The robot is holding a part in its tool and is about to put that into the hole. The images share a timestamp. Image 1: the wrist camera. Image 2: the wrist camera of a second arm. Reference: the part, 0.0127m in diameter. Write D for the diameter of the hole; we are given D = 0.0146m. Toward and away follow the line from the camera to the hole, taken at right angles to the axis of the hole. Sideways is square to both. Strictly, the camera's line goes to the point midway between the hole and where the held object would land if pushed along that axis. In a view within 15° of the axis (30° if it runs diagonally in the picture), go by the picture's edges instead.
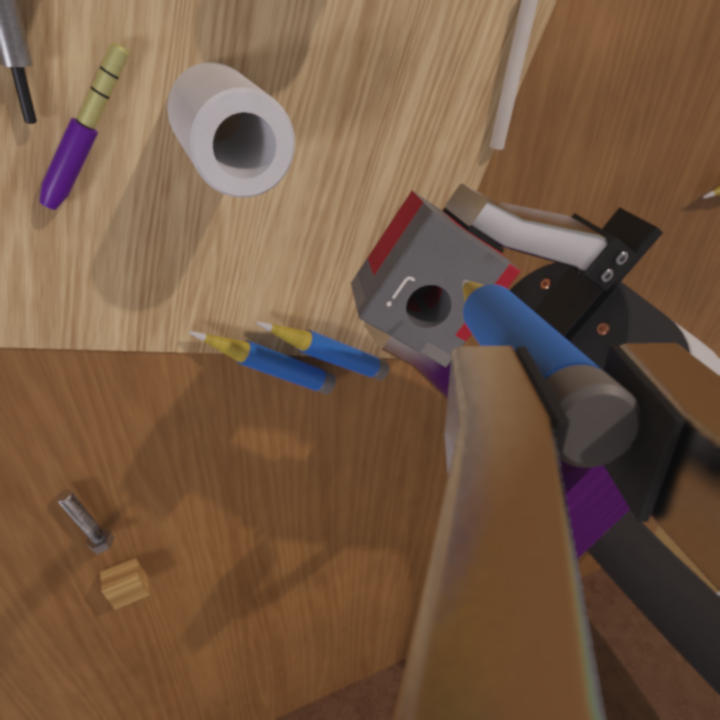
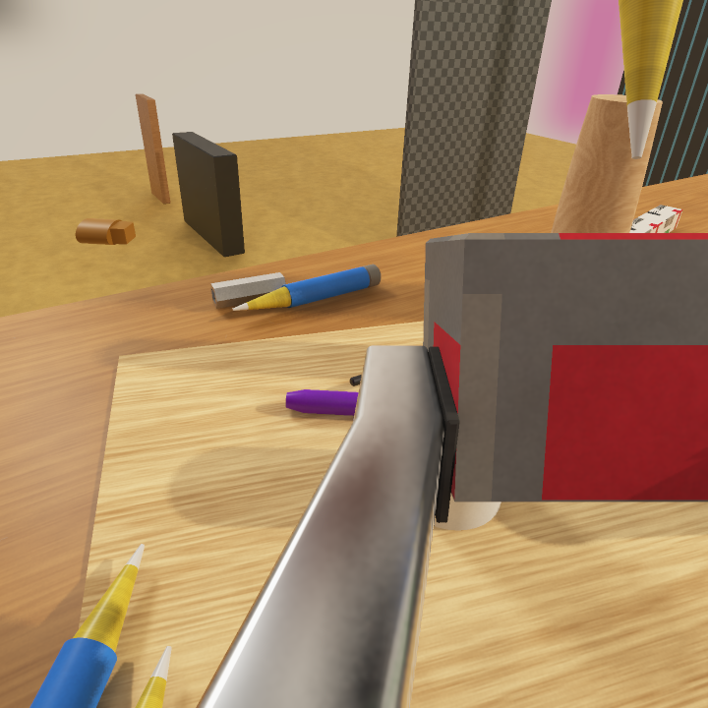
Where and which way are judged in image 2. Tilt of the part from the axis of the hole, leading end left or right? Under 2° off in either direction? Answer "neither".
neither
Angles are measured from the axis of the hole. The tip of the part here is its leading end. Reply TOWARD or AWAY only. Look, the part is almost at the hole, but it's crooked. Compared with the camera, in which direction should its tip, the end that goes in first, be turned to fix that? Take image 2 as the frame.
AWAY
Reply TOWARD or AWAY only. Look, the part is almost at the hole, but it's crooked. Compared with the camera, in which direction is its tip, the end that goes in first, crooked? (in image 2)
TOWARD
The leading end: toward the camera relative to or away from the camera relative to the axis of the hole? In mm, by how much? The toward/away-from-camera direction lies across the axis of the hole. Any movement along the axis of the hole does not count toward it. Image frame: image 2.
away, 6 mm
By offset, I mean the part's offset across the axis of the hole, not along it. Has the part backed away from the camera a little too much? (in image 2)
Yes
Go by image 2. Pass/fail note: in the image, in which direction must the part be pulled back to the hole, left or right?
Left
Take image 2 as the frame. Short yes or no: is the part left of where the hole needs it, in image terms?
No
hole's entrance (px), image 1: (428, 306)
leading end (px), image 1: (464, 282)
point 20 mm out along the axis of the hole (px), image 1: (443, 333)
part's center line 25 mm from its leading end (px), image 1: (484, 304)
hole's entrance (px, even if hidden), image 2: (538, 236)
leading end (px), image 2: (636, 157)
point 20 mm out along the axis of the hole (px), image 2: (547, 94)
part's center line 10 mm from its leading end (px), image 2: (643, 88)
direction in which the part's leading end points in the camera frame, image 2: [-0.06, 1.00, 0.06]
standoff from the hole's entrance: 11 mm
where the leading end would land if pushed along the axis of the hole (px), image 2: (629, 236)
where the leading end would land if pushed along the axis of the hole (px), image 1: (454, 269)
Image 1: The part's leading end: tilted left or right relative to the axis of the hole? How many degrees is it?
right, 4°
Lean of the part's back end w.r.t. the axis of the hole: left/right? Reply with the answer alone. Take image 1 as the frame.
left
